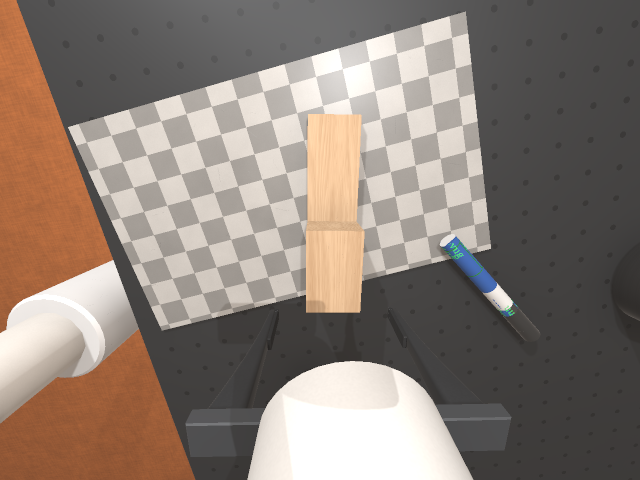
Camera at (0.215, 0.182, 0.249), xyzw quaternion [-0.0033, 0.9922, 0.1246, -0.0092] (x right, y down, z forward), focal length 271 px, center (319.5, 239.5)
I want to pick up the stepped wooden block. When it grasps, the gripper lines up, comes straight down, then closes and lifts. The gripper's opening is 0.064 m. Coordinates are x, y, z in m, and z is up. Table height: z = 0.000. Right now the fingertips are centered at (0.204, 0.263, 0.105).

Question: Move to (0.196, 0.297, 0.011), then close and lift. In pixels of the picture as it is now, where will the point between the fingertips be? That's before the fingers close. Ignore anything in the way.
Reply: (334, 295)

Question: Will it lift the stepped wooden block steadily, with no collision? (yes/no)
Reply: no
